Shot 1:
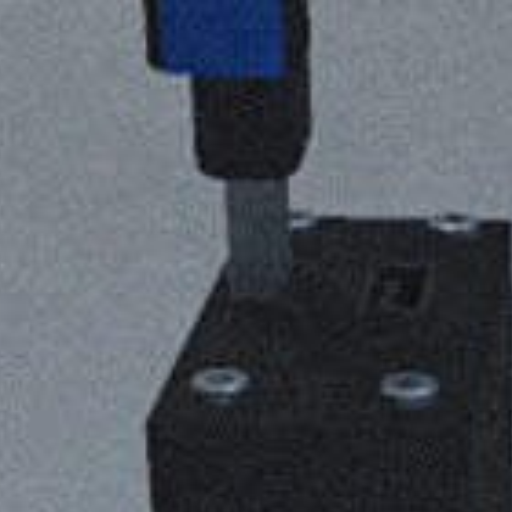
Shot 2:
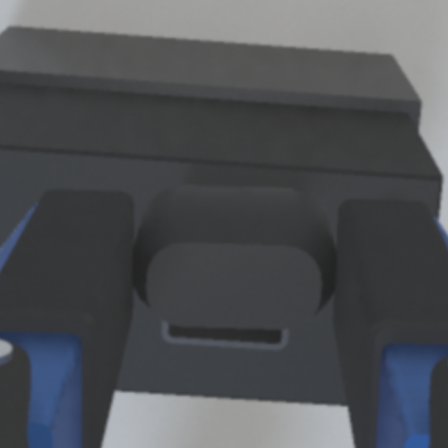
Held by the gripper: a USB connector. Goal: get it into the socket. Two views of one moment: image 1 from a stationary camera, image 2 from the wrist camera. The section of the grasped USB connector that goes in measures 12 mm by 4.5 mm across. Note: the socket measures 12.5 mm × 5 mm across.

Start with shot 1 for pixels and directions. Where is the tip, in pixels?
(262, 282)

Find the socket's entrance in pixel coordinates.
(397, 287)

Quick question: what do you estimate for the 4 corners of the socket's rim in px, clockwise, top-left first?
(378, 266), (430, 267), (418, 310), (363, 309)

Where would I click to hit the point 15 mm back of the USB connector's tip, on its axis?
(253, 119)

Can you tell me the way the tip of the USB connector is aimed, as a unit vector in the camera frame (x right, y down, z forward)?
[-0.01, 0.86, 0.51]

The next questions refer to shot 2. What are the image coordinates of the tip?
(236, 206)

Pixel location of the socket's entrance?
(226, 318)

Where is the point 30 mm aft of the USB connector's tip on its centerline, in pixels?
(234, 281)

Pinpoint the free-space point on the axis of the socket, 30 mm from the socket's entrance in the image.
(221, 413)

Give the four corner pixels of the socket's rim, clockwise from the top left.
(170, 293), (284, 301), (281, 344), (167, 336)

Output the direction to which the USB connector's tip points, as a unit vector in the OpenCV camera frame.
[-0.02, -0.28, 0.96]

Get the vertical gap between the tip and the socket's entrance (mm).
0 mm

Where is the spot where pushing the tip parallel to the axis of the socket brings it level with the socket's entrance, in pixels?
(236, 206)

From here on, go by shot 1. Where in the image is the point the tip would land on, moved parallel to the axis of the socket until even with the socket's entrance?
(262, 284)

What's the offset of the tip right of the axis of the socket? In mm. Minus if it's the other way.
-12

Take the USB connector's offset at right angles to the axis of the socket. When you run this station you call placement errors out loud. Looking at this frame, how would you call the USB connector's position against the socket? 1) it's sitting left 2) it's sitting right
1

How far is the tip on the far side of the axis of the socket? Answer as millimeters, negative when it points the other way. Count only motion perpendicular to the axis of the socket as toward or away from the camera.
2

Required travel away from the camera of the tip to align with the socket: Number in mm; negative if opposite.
-2

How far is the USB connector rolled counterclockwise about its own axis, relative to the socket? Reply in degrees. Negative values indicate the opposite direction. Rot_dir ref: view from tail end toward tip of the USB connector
2

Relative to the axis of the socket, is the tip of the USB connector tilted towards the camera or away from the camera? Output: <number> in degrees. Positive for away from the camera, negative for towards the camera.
0

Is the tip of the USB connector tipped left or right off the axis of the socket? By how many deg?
0°

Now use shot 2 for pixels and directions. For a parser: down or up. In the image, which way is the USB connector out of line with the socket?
up
